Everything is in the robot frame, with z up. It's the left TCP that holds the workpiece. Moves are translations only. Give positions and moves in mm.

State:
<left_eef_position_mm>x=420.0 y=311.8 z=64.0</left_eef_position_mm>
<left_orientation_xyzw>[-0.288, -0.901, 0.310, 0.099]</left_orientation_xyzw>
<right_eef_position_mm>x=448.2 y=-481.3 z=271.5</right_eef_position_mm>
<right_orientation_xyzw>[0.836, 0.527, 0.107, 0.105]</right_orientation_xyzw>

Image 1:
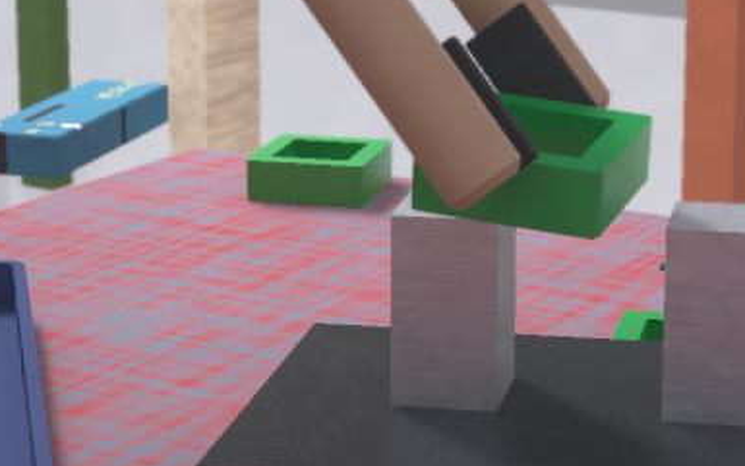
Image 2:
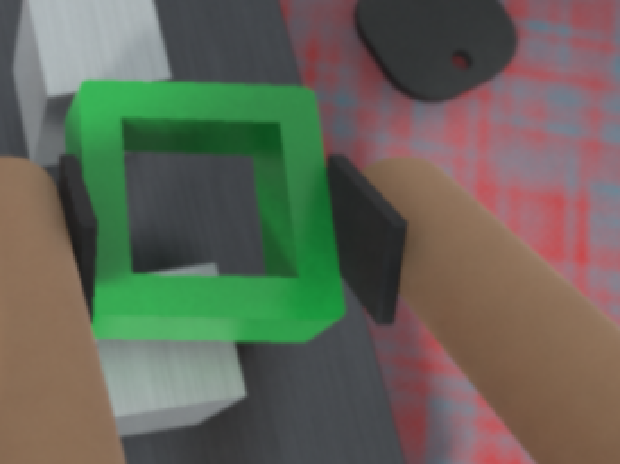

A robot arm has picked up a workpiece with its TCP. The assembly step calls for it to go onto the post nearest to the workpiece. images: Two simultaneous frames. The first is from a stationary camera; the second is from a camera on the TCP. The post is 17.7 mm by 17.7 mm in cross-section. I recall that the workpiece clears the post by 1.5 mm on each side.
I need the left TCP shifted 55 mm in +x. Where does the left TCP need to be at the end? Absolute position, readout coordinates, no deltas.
x=475.0 y=311.8 z=64.0
